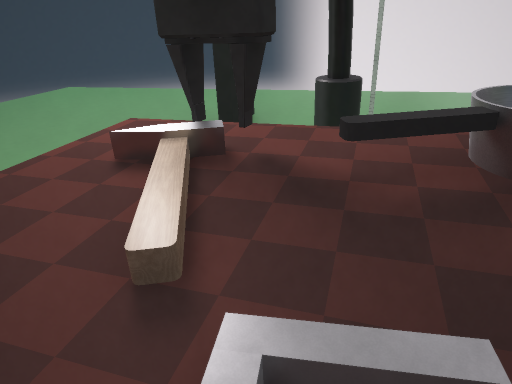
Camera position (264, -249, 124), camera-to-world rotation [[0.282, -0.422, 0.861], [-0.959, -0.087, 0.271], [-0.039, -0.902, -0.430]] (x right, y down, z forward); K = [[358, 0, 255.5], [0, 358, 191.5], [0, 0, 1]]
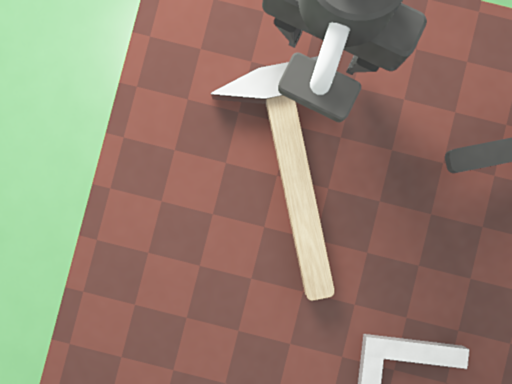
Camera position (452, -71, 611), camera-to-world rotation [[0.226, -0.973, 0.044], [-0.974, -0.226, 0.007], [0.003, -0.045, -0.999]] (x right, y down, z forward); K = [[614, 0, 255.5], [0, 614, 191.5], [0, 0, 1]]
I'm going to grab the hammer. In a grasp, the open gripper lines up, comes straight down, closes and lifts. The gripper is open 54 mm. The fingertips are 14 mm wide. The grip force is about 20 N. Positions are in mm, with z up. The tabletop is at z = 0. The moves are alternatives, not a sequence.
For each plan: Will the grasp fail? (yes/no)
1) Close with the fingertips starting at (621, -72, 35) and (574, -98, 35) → yes
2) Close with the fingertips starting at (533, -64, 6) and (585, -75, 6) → yes
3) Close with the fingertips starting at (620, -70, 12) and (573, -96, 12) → no
